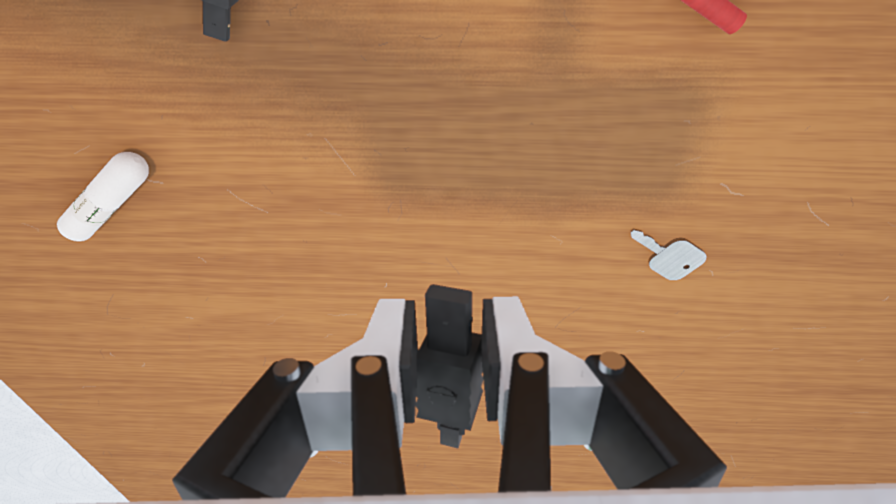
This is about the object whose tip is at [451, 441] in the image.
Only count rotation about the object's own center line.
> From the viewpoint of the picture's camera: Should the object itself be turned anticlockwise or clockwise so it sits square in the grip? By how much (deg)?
Anticlockwise, 18 degrees

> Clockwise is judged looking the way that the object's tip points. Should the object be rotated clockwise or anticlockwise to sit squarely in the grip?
Anticlockwise

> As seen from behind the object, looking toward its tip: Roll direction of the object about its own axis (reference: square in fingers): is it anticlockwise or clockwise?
Clockwise
